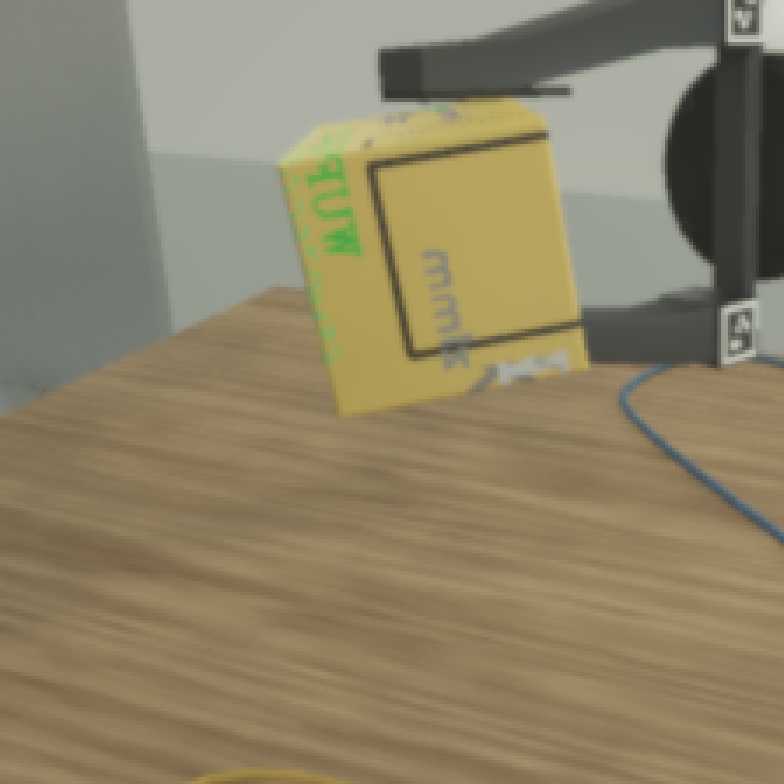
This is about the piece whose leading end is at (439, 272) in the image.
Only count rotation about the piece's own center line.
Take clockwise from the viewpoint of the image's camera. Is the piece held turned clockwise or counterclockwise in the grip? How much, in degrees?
9° counterclockwise

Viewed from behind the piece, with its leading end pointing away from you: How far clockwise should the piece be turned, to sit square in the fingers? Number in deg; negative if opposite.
-9

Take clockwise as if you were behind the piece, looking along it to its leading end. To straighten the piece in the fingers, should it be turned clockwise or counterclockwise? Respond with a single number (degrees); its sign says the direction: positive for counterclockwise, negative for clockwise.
+9
